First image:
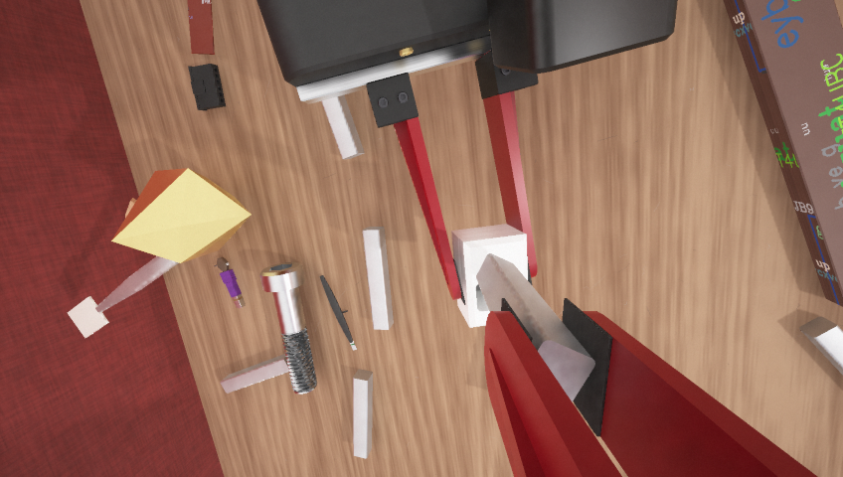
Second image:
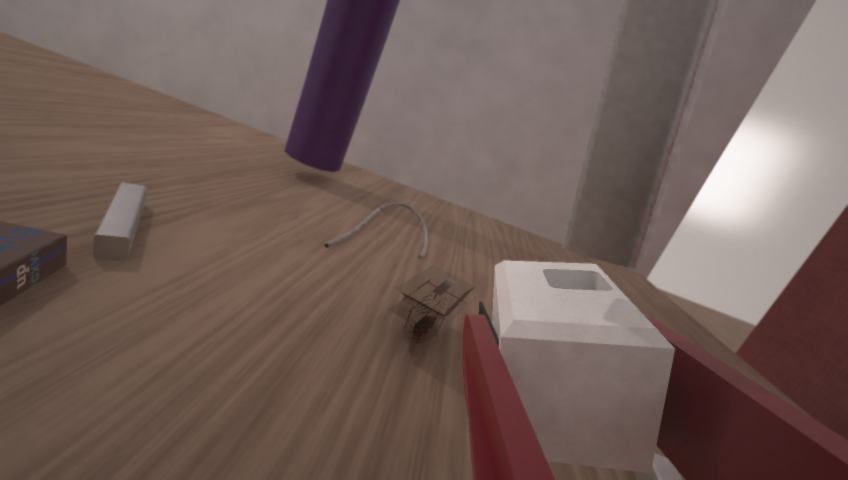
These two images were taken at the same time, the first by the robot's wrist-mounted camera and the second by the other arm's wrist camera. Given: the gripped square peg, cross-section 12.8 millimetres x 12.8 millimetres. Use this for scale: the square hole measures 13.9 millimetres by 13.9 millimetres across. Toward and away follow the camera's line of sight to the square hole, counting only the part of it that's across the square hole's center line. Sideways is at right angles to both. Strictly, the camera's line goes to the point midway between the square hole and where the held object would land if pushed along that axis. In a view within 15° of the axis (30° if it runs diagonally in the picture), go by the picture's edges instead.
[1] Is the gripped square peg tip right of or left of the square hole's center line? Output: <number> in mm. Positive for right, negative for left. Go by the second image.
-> 5

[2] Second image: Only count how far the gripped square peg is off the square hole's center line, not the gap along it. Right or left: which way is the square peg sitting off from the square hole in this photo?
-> right

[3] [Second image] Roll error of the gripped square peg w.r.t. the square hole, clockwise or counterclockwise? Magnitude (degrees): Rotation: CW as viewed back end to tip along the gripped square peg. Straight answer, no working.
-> Clockwise, 30.5°

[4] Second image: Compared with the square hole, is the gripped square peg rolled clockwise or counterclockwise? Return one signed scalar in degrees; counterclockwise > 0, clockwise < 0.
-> -30.5

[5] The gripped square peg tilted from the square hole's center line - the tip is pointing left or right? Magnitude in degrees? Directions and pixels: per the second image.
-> Left, 7.6°

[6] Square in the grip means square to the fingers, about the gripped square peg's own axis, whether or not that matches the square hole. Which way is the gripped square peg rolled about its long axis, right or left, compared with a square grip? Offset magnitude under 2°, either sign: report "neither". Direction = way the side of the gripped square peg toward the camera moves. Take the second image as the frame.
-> Left

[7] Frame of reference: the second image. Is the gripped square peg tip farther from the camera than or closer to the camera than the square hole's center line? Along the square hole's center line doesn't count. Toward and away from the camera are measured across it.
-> Closer

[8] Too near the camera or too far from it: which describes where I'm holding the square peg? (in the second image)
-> Too near the camera.
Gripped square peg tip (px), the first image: [495, 271]
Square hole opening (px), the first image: [491, 296]
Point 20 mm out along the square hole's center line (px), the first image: [506, 314]
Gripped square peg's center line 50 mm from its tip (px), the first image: [526, 323]
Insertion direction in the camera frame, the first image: [-0.11, -0.23, 0.97]
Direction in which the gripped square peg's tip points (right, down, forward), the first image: [0.02, -0.23, 0.97]
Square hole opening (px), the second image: [575, 278]
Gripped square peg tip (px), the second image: [604, 252]
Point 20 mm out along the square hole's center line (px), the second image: [584, 196]
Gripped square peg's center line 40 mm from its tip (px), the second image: [670, 17]
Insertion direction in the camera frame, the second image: [0.01, 0.96, 0.27]
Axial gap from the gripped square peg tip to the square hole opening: 11 mm
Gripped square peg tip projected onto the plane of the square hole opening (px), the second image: [597, 305]
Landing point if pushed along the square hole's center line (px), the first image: [487, 264]

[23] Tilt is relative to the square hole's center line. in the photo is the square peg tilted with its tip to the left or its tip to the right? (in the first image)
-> right
